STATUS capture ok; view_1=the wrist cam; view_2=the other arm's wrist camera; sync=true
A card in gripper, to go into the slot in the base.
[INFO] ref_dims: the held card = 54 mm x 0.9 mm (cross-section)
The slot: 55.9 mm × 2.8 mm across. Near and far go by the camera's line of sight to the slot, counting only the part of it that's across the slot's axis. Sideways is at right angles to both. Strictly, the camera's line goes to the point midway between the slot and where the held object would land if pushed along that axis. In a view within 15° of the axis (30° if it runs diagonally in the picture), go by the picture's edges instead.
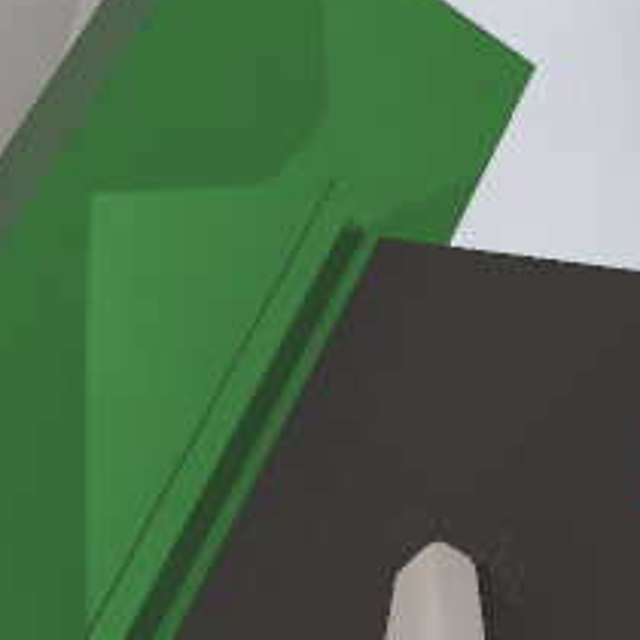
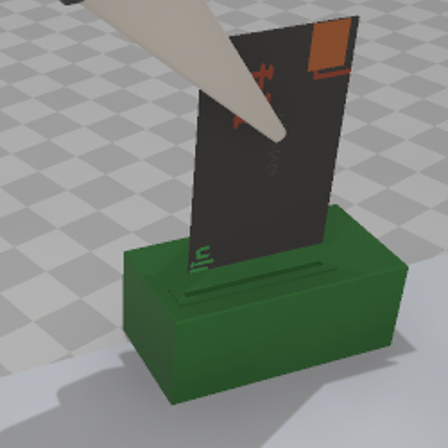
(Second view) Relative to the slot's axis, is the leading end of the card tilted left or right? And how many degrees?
0°
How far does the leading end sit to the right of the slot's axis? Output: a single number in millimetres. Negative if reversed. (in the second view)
0
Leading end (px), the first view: (260, 475)
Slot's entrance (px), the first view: (235, 458)
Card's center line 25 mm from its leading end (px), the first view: (348, 527)
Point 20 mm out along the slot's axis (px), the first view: (296, 495)
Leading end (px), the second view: (256, 257)
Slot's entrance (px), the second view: (254, 277)
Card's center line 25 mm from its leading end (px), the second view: (263, 198)
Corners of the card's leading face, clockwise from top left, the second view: (190, 272), (317, 242), (319, 243), (191, 273)
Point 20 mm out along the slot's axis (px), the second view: (259, 232)
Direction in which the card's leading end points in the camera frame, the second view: [0.03, 0.82, 0.56]
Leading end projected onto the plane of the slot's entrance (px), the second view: (253, 277)
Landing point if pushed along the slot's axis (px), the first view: (234, 459)
